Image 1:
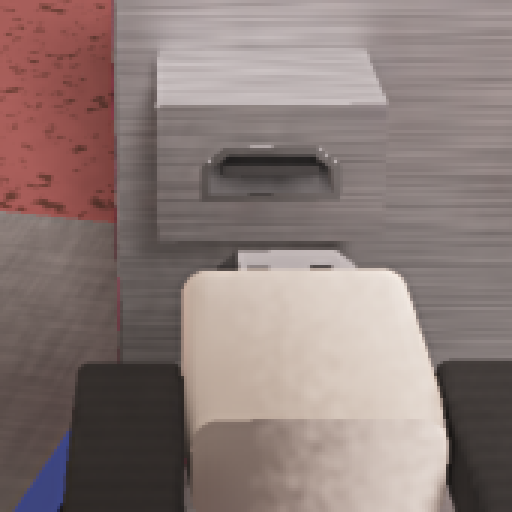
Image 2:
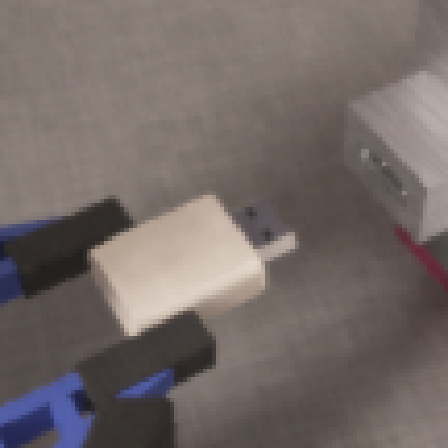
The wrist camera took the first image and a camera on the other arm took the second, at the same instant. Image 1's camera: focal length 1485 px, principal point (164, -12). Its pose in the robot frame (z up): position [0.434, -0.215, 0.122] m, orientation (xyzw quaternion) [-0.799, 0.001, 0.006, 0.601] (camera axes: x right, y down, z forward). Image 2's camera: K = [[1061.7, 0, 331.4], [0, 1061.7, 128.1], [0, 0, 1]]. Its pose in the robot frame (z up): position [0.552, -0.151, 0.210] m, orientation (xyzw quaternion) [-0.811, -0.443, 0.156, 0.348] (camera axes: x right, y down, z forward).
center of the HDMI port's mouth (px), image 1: (270, 174)
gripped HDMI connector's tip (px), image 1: (286, 270)
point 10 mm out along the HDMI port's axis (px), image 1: (276, 210)
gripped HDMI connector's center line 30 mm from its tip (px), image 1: (313, 441)
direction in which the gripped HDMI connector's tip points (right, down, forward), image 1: [0.01, -0.28, 0.96]
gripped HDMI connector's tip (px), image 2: (278, 222)
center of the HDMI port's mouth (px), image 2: (382, 173)
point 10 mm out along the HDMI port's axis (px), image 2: (341, 193)
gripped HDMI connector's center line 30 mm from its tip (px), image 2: (135, 290)
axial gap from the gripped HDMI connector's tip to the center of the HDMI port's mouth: 24.5 mm
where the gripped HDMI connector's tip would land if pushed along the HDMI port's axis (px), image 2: (382, 173)
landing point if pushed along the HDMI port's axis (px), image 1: (270, 172)
